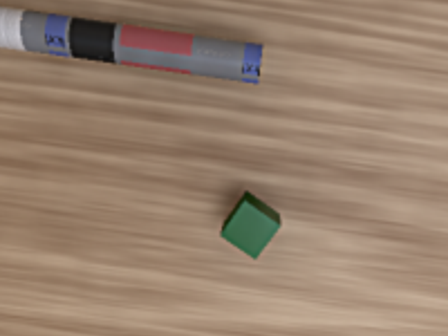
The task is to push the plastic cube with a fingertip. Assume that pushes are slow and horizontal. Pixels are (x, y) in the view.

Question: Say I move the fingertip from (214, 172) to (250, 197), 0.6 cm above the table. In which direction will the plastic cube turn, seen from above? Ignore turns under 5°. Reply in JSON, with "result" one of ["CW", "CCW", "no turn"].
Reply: {"result": "CW"}
